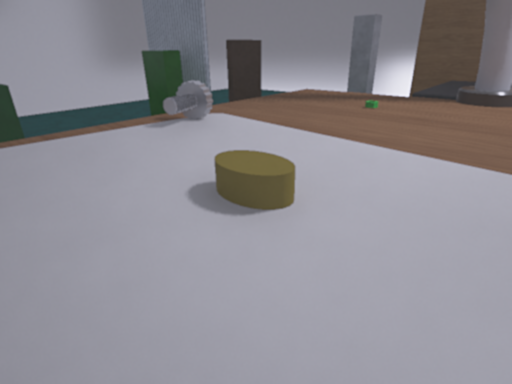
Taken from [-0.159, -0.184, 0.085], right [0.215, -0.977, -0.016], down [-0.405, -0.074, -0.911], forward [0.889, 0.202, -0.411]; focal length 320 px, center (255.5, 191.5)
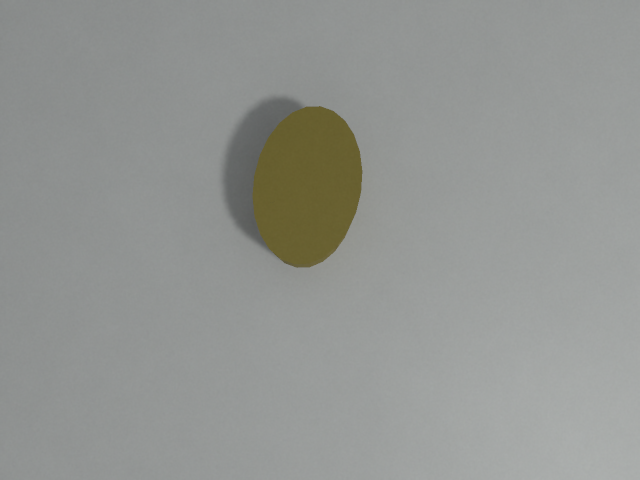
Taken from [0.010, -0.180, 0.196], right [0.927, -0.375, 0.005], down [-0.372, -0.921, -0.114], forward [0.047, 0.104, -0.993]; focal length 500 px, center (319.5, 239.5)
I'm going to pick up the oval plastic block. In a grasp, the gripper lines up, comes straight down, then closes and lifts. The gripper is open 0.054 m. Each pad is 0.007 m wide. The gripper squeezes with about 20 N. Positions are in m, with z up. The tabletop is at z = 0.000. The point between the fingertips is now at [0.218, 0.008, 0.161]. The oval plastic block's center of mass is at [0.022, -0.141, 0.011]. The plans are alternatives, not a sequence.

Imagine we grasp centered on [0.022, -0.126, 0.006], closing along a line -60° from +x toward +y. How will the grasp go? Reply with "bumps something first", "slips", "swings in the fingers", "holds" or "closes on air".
bumps something first

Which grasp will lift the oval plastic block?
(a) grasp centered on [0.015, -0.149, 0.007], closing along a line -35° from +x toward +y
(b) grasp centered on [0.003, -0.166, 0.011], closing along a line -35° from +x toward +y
(a)

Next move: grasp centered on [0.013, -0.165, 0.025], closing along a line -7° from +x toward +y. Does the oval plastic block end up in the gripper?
No.

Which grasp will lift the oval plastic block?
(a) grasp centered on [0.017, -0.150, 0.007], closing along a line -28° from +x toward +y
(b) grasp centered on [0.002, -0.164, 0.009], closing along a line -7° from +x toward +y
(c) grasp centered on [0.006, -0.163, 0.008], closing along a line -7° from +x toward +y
(a)

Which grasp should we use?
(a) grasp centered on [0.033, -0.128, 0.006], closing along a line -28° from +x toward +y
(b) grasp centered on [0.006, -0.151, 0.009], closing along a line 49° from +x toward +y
(a)

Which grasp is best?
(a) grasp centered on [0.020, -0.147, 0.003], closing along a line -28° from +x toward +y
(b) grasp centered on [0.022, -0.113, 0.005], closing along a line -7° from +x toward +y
(a)

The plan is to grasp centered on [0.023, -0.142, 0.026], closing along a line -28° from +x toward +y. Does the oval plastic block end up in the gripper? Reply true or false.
false
